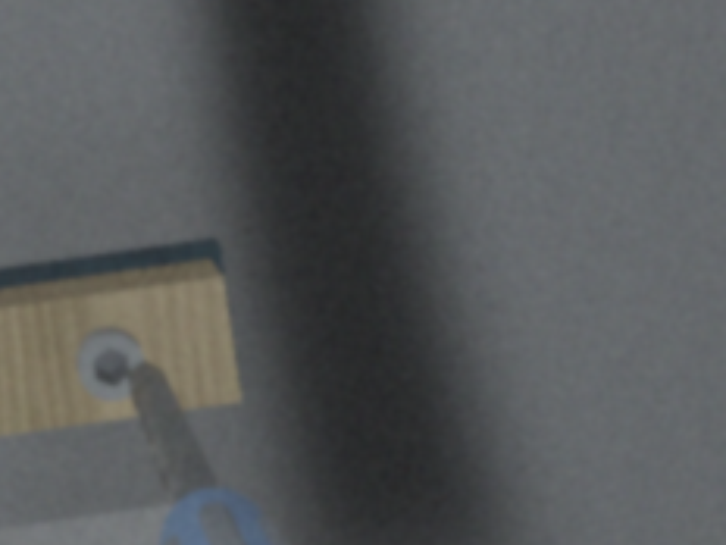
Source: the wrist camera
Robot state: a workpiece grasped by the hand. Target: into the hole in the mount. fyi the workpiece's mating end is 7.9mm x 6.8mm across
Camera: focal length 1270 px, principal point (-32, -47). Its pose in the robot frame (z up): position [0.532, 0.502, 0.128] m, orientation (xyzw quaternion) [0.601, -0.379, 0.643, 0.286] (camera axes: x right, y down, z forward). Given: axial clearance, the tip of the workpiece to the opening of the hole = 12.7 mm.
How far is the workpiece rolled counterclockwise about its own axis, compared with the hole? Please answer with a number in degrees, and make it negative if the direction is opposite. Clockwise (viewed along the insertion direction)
-3
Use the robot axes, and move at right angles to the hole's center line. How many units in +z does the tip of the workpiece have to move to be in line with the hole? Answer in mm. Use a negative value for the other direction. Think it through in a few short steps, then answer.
Move right ≈ -5.6 mm, along [0.16, 0.11, 0.98]
Move away from the camera ≈ -0.4 mm, along [-0.82, -0.53, 0.20]
z: -5.6 × 0.98 + -0.4 × 0.2 = -5.6 mm
=> -5.6
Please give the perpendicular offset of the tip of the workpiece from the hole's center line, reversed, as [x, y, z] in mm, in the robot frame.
[-0.6, -0.4, -5.6]
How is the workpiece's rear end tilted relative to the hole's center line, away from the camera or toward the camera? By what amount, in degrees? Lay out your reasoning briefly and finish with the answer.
Tip at (145, 380)
50 mm back along its center line: (184, 469)
If it were straight, that would be at (186, 482)
The difference has a component of 12.7 px toward the camera
At about 6.38 px/mm, that's 12.7 / 6.38 = 2.0 mm
Its rear end leans asin(2.0 / 50) = 2° that way, so its tip points away from the camera
=> toward, 2 degrees
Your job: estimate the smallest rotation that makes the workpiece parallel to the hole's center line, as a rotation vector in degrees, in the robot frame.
[0, 0, 2]
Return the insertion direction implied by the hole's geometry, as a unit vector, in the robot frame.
[0.55, -0.84, 0.00]
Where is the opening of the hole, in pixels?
(111, 367)
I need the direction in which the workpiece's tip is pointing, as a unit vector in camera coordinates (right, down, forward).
[0.02, 0.05, 1.00]
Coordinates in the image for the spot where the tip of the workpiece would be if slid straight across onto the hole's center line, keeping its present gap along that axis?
(118, 387)
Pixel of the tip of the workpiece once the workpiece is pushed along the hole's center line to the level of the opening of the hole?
(137, 360)
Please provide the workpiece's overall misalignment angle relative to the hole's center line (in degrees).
2 degrees
